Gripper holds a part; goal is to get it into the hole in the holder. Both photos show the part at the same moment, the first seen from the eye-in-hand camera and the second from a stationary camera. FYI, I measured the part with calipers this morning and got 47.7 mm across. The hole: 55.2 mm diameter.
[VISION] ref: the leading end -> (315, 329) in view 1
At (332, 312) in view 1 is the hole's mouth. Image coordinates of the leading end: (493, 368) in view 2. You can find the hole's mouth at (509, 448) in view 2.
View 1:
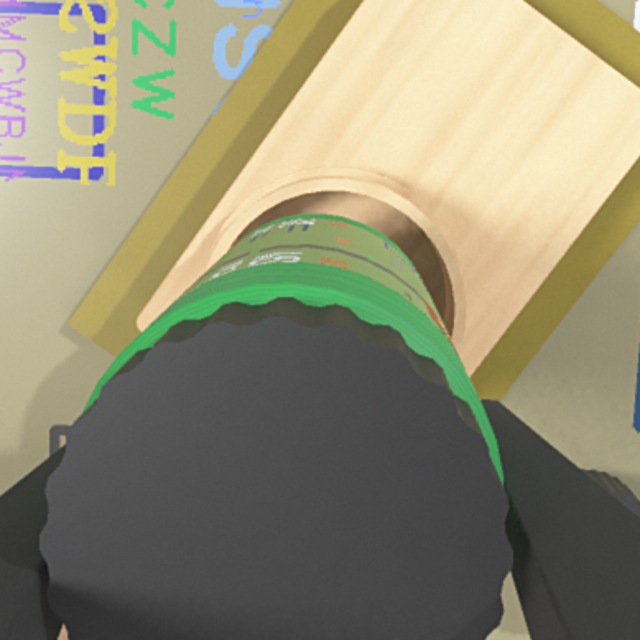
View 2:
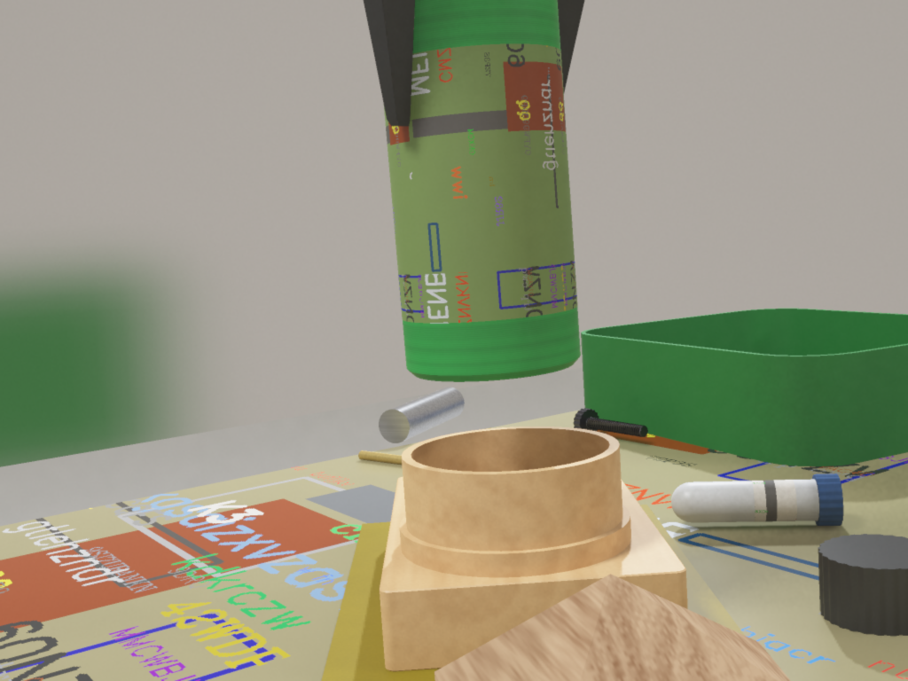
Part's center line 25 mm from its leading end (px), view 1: (310, 354)
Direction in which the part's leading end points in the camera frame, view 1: [0.04, -0.13, 0.99]
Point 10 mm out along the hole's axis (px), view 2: (507, 412)
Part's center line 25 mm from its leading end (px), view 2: (486, 277)
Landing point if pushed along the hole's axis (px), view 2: (498, 450)
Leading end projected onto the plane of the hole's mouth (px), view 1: (317, 310)

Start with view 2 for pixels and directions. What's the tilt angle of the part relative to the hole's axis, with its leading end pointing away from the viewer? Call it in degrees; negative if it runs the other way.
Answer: 1

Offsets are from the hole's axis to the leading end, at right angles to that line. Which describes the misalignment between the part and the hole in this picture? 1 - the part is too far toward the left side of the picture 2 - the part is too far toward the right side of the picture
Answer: 1

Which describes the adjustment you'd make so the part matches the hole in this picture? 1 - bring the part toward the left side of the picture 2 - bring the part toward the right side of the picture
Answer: 2

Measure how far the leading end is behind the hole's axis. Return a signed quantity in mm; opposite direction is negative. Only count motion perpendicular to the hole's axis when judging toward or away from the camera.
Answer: -1.8

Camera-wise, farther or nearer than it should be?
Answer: Nearer

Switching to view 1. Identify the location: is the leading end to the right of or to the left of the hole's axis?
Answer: Left

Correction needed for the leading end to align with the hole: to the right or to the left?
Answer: Right
